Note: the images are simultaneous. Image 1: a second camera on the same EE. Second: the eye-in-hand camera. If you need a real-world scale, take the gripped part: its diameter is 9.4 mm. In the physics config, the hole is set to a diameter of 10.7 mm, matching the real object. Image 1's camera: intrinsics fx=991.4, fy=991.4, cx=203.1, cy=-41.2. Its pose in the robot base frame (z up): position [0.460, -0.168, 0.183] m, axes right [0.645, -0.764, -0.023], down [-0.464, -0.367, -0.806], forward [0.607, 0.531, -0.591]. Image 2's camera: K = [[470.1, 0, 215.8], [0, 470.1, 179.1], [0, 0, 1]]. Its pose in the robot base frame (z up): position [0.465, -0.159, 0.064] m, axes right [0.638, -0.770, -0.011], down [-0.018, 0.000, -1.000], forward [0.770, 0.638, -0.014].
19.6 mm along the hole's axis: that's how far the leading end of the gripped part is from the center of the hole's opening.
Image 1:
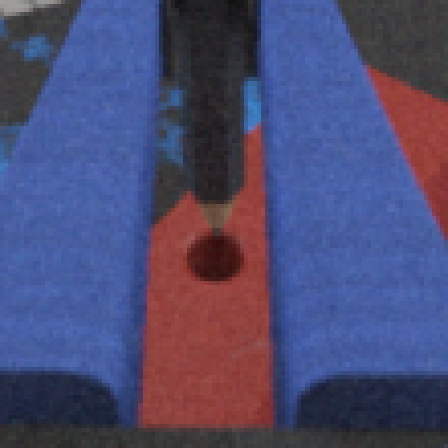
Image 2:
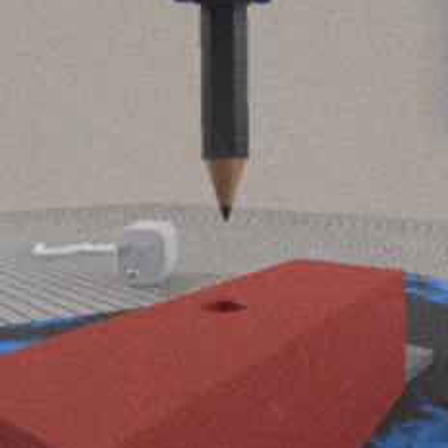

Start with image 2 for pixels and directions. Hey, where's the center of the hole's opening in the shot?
(223, 304)

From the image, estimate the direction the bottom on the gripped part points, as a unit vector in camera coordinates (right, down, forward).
[0.01, 1.00, 0.01]

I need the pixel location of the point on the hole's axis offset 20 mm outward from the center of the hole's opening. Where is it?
(222, 214)

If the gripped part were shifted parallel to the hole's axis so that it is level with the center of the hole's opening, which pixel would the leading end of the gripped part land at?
(227, 319)

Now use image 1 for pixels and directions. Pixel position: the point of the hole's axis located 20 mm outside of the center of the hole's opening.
(213, 179)

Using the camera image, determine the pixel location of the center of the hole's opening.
(215, 254)

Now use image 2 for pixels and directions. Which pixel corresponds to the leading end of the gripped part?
(225, 220)

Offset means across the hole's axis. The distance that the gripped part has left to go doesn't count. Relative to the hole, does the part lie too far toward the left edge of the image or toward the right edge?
It lies too far toward the right edge.

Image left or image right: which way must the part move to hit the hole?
Image left

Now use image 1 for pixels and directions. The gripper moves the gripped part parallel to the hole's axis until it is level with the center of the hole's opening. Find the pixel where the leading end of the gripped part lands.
(218, 307)

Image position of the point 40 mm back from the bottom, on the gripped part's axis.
(212, 44)

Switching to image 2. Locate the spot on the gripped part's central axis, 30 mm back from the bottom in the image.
(224, 68)

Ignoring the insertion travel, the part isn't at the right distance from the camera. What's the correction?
Move it farther from the camera.

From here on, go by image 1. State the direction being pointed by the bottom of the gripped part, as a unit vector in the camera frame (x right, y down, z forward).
[0.02, 0.81, 0.59]

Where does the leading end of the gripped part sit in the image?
(216, 233)

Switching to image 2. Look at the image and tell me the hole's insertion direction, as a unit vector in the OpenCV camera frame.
[0.01, 1.00, 0.01]

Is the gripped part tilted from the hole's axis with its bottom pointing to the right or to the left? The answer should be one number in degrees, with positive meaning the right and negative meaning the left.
0
